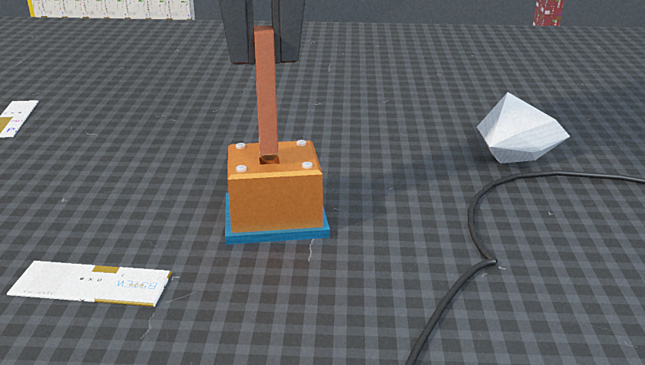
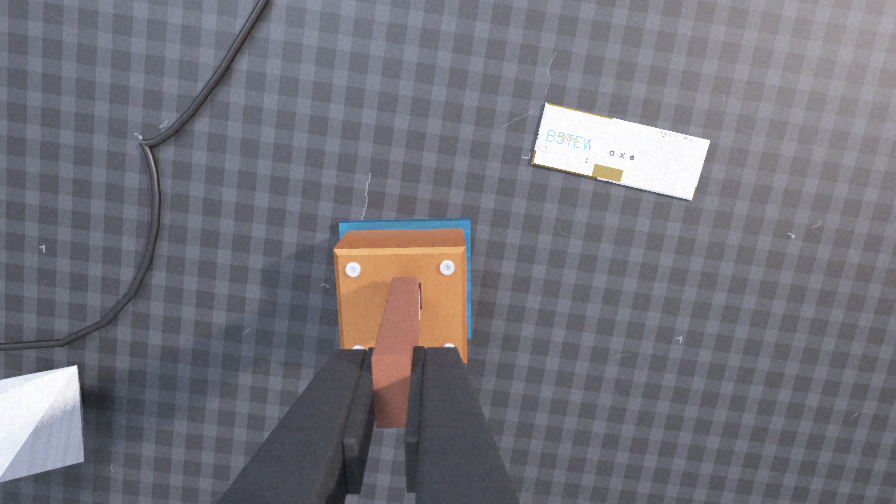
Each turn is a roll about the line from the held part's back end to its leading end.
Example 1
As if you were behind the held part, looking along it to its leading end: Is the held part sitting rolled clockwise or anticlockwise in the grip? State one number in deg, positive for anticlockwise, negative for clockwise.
0
